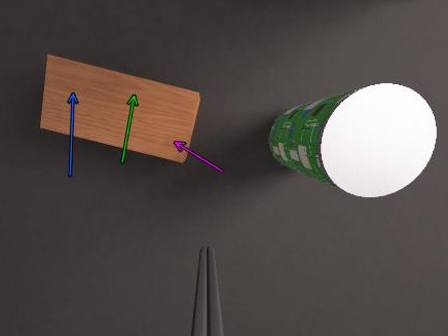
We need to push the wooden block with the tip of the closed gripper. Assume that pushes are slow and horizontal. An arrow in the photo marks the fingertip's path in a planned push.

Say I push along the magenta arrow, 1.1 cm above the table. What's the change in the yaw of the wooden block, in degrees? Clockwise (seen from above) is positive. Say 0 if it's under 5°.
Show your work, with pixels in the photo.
The push goes from (222, 171) to (175, 142).
In the photo, it goes mostly left.
The center of mass is at (126, 112). Projected to the push's height, it's at (130, 113).
The push's line passes through the center of mass.
Pushing left, through the center of mass, slides it with almost no turn.
Answer: 0
